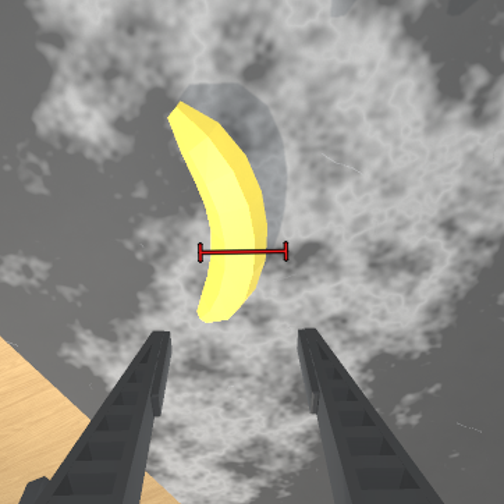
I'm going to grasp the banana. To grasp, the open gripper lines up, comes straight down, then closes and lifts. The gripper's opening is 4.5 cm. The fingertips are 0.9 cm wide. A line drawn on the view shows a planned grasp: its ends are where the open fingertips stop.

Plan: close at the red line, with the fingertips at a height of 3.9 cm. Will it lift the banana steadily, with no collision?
No
